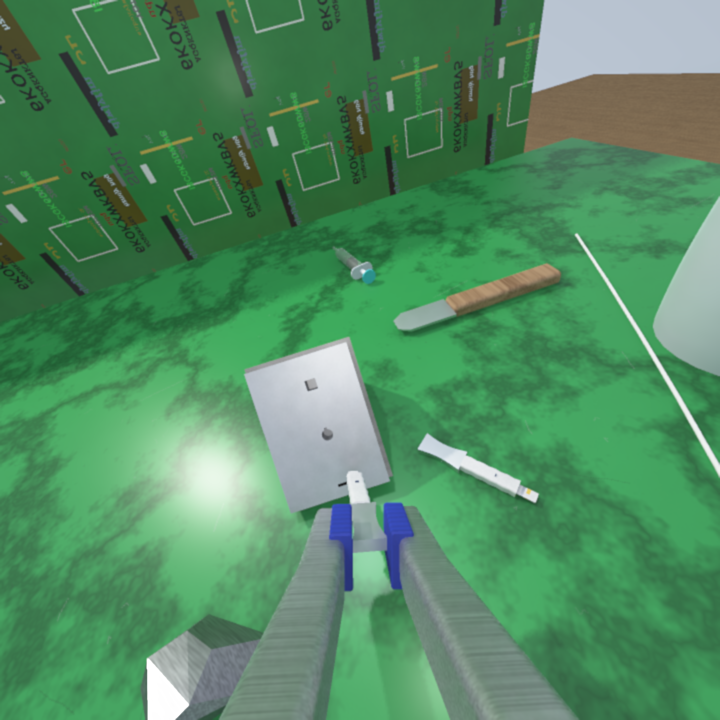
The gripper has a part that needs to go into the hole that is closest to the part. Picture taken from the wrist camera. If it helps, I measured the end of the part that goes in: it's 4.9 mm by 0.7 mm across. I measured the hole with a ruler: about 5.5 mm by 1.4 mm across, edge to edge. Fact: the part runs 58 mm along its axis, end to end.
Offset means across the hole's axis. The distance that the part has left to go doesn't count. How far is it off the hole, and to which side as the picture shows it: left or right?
4.9 mm to the right
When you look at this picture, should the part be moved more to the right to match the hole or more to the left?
left
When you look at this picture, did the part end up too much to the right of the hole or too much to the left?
right
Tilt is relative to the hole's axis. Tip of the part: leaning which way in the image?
Left
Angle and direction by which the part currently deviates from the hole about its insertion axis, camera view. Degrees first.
16.8° clockwise
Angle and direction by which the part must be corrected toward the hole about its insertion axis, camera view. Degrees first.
16.8° counterclockwise
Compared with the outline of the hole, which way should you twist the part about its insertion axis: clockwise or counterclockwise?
Twist it counterclockwise.
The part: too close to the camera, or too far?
Too close
